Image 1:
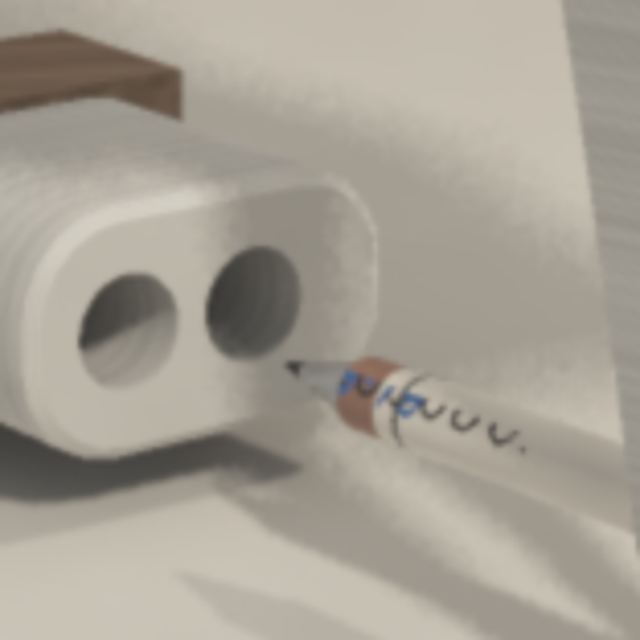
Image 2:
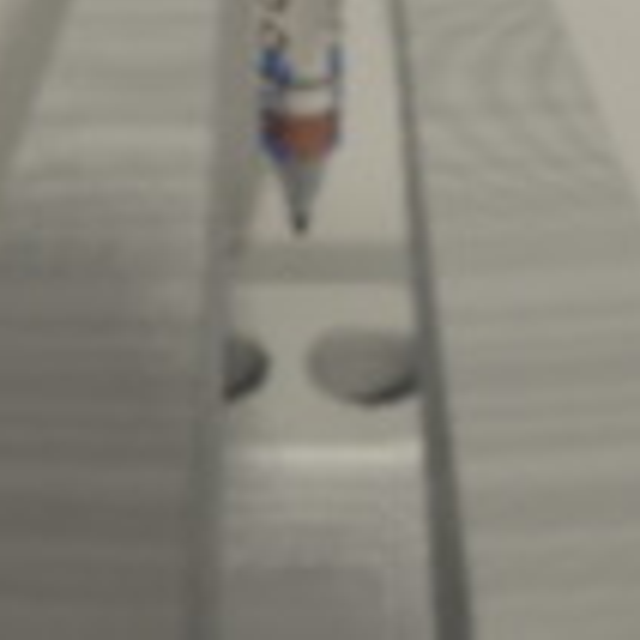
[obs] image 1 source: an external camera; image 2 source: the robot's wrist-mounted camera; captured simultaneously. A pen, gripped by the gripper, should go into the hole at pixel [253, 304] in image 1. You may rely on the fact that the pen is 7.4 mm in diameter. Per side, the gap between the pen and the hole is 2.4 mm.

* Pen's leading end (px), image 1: (287, 364)
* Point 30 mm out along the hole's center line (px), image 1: (439, 376)
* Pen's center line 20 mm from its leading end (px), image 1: (418, 412)
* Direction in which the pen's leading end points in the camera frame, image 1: [-0.64, -0.27, 0.72]
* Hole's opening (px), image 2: (206, 362)
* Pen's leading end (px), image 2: (300, 233)
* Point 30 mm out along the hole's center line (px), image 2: (203, 130)
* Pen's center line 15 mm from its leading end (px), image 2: (300, 112)
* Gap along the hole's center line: 1.7 cm
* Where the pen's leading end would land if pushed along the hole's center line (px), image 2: (297, 360)
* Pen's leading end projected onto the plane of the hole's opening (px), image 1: (184, 323)

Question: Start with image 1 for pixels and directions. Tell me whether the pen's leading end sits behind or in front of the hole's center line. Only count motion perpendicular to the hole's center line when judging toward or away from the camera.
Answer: In front

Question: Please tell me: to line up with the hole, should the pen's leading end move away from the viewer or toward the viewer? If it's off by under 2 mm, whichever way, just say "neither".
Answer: Away

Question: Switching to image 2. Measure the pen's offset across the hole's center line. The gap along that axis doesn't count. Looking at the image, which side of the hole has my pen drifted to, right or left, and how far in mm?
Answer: Right, 9 mm

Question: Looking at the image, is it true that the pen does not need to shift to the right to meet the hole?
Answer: Yes
